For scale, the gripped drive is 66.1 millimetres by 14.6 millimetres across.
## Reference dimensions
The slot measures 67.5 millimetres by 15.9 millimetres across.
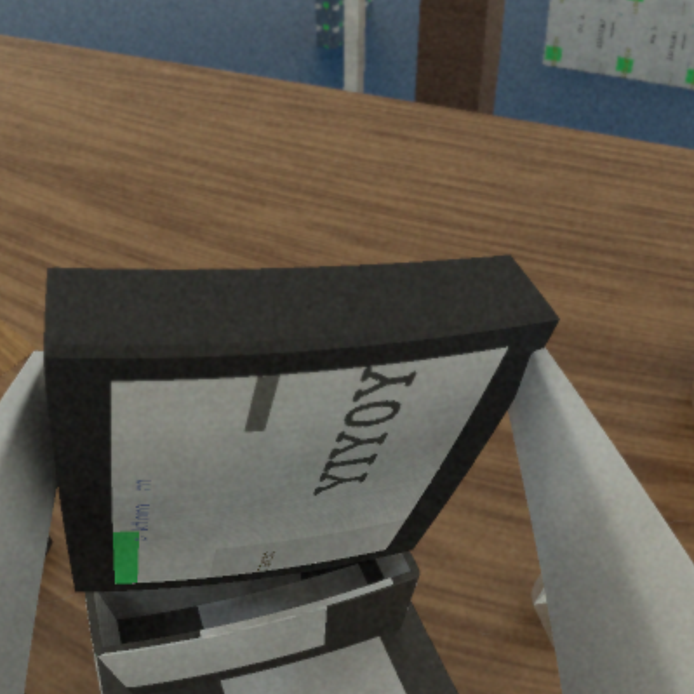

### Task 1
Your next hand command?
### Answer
Swing the gripped drive's rear end 12 degrees left, pivoting on its bottom. Twist it 3 degrees counterclockwise, as seen from its rear end. Shift the gripped drive 0.5 mm to the near side. Then push it straight in.

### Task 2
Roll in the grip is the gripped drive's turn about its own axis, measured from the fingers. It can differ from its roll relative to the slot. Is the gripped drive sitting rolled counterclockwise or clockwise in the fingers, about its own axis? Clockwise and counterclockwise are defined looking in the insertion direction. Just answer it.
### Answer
counterclockwise

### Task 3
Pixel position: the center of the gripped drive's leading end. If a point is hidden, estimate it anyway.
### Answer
x=244, y=549

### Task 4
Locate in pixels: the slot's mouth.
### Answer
x=250, y=585

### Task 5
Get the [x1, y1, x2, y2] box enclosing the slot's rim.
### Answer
[92, 515, 410, 646]

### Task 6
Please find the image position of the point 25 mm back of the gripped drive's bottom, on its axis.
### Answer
x=264, y=489

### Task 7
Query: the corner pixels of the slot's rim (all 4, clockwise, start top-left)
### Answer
x=92, y=583, x=383, y=515, x=410, y=570, x=102, y=646

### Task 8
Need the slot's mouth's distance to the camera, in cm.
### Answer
15.5 cm

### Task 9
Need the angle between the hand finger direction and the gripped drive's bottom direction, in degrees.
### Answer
93

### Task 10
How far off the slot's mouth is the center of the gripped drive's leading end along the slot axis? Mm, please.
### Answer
18.4 mm

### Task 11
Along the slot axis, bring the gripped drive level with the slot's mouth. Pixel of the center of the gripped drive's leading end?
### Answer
x=250, y=583
